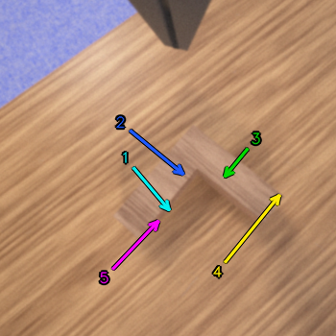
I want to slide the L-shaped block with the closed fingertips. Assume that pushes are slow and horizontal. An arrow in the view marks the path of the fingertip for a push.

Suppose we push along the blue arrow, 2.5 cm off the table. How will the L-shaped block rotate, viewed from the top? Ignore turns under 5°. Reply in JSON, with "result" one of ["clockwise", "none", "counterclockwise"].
{"result": "none"}

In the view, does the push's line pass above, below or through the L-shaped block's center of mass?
Through it

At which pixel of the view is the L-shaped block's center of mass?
(197, 183)

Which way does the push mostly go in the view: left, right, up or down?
right

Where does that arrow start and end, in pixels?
From (130, 130) to (182, 173)
